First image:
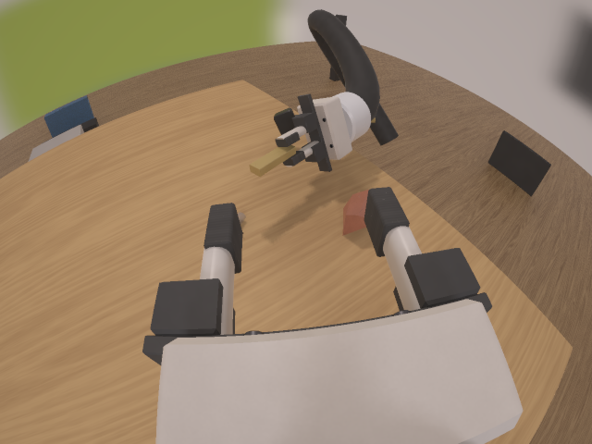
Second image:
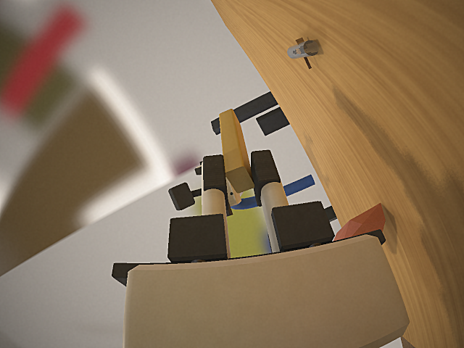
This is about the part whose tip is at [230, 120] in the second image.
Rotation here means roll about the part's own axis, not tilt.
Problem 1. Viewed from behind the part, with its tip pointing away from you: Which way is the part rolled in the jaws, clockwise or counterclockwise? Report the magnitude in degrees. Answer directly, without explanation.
20° counterclockwise

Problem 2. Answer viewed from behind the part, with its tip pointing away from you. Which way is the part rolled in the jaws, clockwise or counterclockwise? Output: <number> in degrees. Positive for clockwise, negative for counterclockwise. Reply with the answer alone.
-20

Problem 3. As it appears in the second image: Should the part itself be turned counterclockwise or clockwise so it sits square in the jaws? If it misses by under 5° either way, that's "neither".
Clockwise
